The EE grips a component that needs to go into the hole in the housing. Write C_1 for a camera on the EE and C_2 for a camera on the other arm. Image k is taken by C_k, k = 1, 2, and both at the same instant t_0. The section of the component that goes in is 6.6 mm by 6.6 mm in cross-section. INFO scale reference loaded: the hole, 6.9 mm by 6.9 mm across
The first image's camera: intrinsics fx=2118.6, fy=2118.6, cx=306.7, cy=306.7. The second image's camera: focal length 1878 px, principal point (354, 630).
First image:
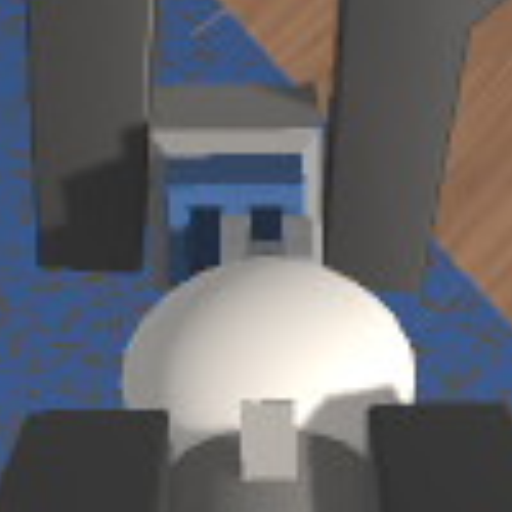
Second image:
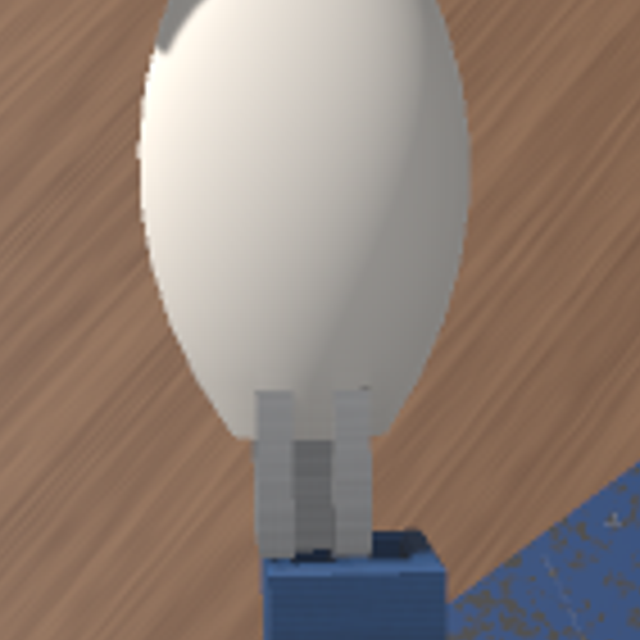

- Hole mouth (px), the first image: (235, 252)
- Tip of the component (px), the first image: (266, 255)
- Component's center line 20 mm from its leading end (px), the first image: (268, 359)
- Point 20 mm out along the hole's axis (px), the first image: (233, 356)
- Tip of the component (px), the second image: (311, 546)
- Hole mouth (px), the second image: (350, 548)
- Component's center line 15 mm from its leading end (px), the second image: (307, 296)
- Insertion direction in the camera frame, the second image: [0.01, 0.97, 0.26]
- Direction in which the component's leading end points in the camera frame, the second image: [0.01, 0.97, 0.26]
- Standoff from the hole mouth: 0.2 mm
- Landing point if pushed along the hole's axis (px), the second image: (311, 548)
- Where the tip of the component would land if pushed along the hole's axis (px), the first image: (266, 254)
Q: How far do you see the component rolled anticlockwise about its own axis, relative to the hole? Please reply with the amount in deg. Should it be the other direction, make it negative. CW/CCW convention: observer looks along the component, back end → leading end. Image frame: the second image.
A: 0
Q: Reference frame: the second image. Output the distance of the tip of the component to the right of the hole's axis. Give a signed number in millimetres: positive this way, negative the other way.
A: -2.3
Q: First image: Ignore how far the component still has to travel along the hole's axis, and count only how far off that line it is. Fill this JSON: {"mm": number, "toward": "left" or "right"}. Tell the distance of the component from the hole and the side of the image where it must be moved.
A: {"mm": 2.3, "toward": "left"}
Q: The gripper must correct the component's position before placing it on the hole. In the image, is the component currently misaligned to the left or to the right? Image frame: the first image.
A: To the right
